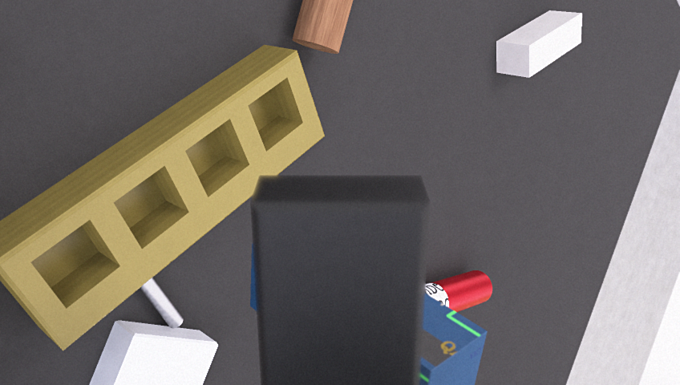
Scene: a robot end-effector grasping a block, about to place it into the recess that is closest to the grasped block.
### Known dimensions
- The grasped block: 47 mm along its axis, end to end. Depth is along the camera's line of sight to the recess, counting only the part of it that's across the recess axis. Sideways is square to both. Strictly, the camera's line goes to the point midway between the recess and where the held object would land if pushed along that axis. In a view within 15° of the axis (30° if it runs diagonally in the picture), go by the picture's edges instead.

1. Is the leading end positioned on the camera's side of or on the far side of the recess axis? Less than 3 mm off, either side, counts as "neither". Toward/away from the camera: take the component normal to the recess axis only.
camera's side
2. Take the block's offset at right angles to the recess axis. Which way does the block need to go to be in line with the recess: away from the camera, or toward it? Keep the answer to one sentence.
It needs to go away from the camera.
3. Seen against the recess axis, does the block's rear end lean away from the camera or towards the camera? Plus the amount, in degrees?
away, 3°
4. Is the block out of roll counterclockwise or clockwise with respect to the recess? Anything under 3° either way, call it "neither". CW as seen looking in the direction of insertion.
clockwise
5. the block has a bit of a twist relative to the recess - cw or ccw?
cw
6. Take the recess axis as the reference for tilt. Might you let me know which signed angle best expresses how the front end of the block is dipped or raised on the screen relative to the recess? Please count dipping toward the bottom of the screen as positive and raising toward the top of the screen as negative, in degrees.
-6°
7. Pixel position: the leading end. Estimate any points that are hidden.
(279, 263)
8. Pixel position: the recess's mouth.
(153, 207)
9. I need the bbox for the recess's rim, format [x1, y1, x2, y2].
[113, 165, 189, 249]
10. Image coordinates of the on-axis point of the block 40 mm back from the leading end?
(421, 363)
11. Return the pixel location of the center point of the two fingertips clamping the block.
(340, 300)
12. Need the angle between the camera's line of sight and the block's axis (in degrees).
51°
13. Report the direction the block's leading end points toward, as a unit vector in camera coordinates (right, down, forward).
[-0.69, -0.37, 0.62]
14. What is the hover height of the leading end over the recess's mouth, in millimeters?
56.4 mm
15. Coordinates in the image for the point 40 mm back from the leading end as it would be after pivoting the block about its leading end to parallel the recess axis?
(428, 338)
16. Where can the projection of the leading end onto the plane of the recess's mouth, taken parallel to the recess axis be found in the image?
(145, 194)
